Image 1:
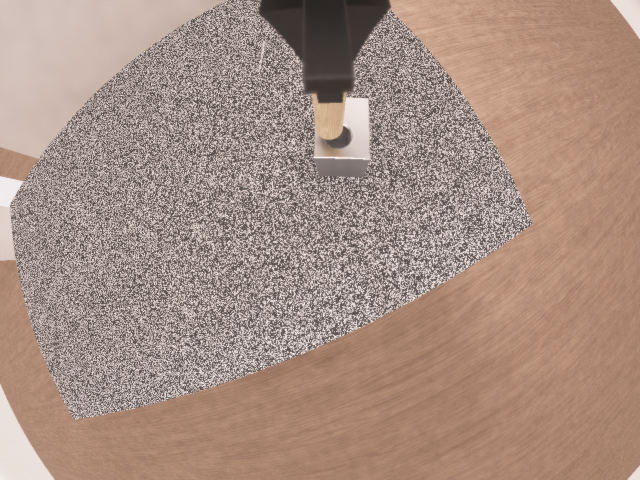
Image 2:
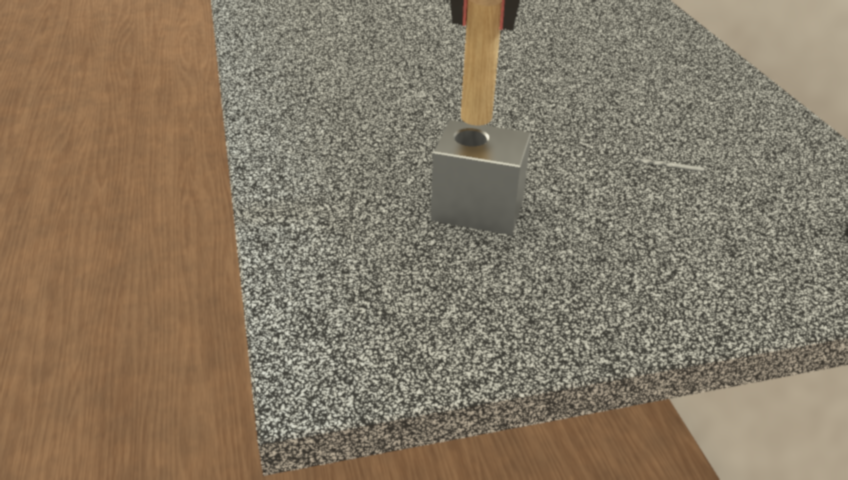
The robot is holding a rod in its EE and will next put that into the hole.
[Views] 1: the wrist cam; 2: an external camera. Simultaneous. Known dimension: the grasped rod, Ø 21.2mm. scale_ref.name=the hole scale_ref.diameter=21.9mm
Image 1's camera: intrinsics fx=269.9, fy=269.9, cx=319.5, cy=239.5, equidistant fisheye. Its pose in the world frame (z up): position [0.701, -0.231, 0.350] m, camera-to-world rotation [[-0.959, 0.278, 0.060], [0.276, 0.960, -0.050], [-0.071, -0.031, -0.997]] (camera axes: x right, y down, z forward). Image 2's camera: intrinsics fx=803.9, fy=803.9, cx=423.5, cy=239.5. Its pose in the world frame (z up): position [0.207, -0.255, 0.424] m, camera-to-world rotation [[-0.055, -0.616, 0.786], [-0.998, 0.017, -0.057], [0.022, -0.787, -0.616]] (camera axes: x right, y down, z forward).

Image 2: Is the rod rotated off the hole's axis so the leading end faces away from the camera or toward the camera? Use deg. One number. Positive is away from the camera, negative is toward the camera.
2
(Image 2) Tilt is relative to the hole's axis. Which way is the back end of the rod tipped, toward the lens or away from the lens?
Toward the lens
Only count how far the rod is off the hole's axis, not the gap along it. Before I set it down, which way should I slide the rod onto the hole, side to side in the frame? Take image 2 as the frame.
Left
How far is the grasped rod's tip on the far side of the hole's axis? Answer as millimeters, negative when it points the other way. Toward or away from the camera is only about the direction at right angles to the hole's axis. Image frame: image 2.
6.4
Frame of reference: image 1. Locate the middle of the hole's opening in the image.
(337, 135)
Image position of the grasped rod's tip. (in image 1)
(329, 127)
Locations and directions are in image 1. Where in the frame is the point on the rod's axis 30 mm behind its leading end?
(329, 108)
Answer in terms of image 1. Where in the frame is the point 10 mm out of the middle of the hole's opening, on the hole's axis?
(337, 130)
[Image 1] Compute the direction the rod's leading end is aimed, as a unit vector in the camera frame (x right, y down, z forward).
[0.03, 0.04, 1.00]
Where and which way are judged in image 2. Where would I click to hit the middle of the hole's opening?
(471, 137)
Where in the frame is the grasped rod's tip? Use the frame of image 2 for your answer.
(476, 116)
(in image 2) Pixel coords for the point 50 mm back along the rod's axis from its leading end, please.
(481, 49)
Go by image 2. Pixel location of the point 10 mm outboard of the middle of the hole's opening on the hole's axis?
(472, 124)
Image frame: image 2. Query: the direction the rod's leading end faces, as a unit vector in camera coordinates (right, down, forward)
[-0.02, 0.76, 0.65]
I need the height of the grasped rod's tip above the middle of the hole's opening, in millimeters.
12.1 mm
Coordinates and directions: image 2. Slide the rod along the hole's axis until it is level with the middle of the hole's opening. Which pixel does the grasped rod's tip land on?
(475, 132)
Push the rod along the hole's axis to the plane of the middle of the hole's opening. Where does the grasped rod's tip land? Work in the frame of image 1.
(329, 133)
